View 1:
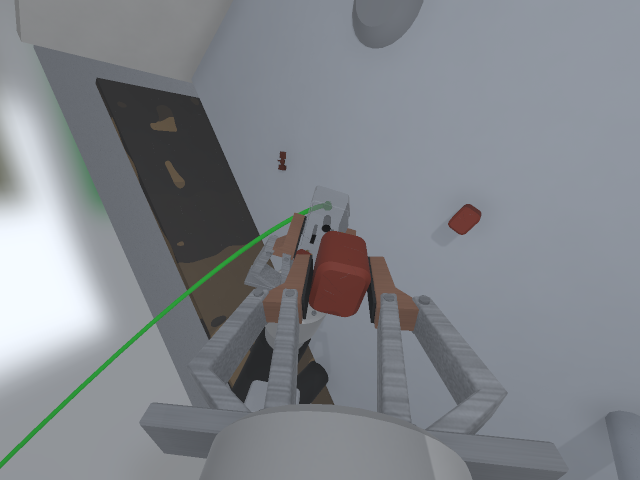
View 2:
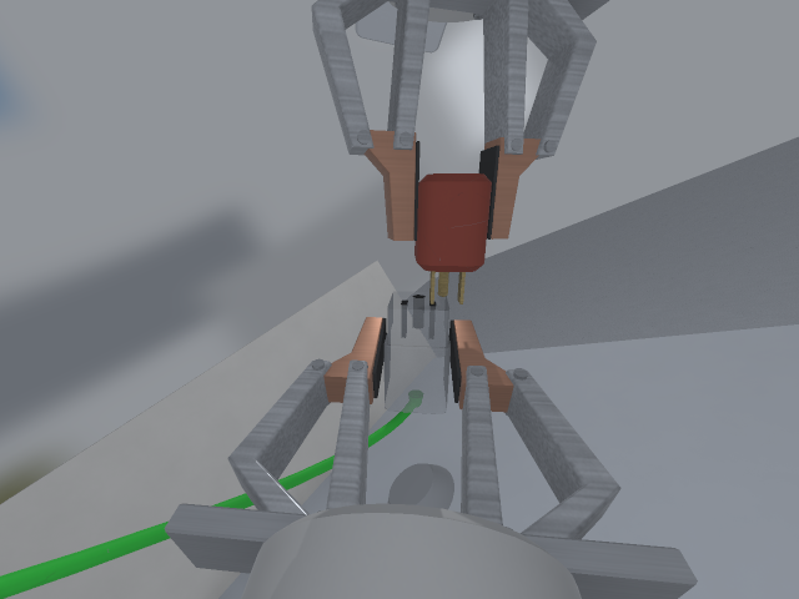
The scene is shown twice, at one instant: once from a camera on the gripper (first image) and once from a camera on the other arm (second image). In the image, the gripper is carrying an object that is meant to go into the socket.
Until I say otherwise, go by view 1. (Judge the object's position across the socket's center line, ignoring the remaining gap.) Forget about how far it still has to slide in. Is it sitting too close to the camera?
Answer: No
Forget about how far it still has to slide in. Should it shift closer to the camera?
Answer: Yes
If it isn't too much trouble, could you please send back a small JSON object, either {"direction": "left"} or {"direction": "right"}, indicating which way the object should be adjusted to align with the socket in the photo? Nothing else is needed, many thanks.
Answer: {"direction": "left"}
